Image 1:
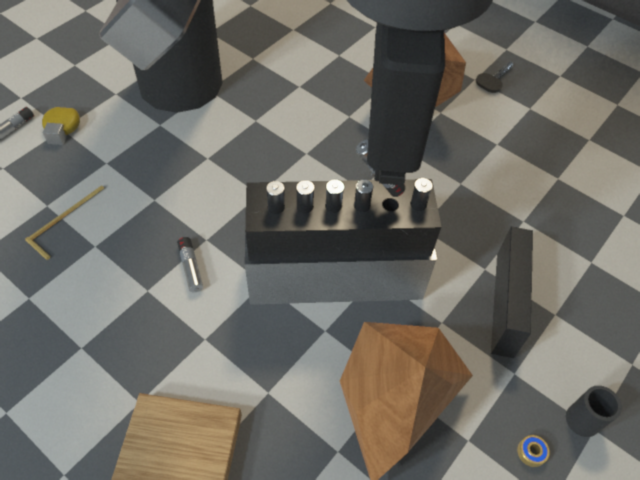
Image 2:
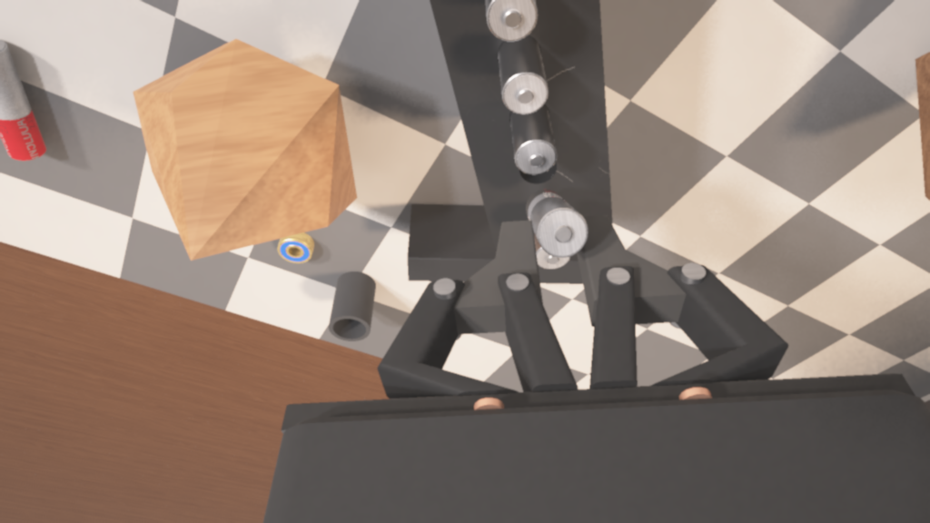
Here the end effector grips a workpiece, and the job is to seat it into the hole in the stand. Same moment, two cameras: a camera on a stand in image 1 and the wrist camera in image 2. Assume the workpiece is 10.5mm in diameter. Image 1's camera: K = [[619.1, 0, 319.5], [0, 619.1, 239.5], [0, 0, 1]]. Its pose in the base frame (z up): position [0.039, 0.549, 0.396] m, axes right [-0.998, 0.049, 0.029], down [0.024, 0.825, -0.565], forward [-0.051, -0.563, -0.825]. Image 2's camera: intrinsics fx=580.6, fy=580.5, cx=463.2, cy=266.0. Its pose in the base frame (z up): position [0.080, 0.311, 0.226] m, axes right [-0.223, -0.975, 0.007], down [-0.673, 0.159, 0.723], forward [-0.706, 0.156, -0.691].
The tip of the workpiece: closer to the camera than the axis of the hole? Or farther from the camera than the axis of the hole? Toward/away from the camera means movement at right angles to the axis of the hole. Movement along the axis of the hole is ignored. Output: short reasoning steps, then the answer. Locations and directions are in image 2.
Image 2: tip at (544, 208), hole at (538, 169)
Image 1: tip at (398, 190), hole at (390, 204)
Let g be the gap along the axis, d the offset away from image 2's camera, and s the offset to the right in image 2
s ≈ 0.1 mm
In image 2 it looks 11.0 mm out along the axis: 0.61 g + 0.79 d = 11.0
In image 1 it looks 2.9 mm across the axis (right is positive): 0.97 d - 0.26 s = 2.9
Solving: g = 14.1 mm, d = 3.0 mm
Answer: farther
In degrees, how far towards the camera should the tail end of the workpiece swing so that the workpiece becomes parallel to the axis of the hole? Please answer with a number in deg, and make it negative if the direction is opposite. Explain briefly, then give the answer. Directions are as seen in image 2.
If it were straight, the workpiece would be seen about 41° from end-on
It's seen about 8° from end-on
Its tail end leans 41 - 8 = 33° closer to the camera, so its tip points farther from the camera
Answer: -33
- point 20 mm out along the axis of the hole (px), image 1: (394, 184)
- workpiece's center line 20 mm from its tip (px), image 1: (383, 171)
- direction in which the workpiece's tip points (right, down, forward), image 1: [0.53, 0.51, 0.67]
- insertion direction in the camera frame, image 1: [-0.03, 0.56, 0.82]
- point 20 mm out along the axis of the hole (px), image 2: (545, 214)
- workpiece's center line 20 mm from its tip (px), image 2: (551, 217)
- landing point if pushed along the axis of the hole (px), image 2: (539, 177)
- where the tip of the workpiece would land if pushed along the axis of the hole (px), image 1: (395, 204)
